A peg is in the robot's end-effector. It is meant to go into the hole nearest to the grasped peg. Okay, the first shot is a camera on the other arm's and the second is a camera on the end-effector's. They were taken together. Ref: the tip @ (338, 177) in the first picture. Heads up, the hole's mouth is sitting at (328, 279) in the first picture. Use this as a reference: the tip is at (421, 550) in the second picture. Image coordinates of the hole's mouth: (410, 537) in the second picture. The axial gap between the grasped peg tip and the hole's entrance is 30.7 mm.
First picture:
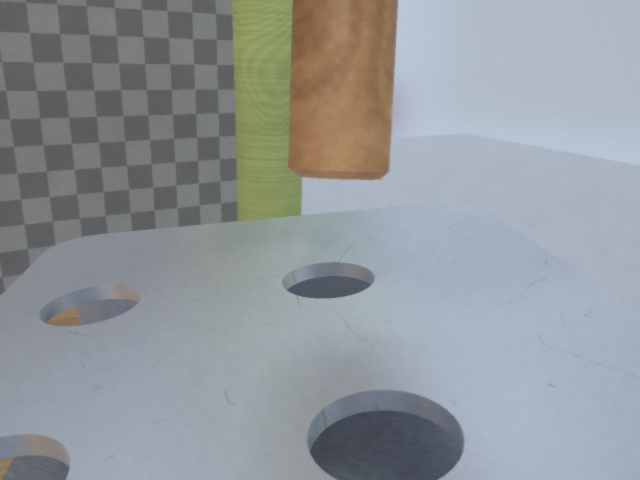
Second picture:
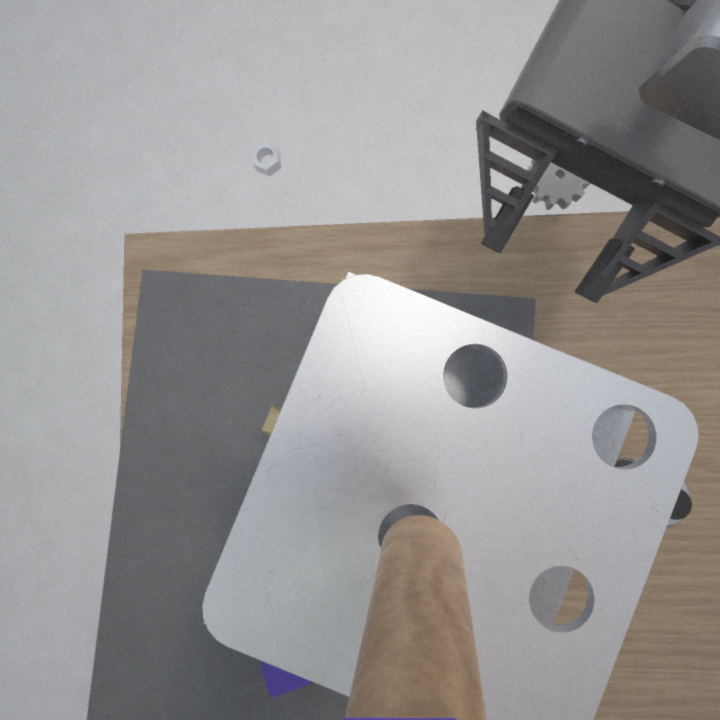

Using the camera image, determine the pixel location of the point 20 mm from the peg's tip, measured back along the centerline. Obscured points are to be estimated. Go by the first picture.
(341, 97)
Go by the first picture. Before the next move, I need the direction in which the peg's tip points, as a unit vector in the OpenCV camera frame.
[-0.03, 0.99, 0.15]
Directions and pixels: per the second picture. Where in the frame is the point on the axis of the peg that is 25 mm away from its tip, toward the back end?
(419, 599)
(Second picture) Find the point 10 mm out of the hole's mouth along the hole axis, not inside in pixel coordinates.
(414, 547)
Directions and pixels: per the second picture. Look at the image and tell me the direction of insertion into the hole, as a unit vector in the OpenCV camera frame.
[-0.01, 0.03, 1.00]
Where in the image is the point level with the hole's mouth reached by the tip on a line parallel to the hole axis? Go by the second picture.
(409, 518)
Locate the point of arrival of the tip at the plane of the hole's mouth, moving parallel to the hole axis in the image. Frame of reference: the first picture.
(343, 287)
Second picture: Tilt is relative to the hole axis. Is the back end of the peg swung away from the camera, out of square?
Yes
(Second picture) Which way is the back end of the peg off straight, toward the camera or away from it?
Away from the camera, by 2.9°.
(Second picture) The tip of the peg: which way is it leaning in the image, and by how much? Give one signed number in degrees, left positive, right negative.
-11.5°
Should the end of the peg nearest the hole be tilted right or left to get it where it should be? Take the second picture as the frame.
left
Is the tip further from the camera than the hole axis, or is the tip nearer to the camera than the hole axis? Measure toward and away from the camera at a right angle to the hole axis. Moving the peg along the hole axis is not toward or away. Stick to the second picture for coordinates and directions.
nearer
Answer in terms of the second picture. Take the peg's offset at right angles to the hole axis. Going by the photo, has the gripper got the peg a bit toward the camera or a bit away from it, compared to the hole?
A bit toward the camera, 7.4 mm.
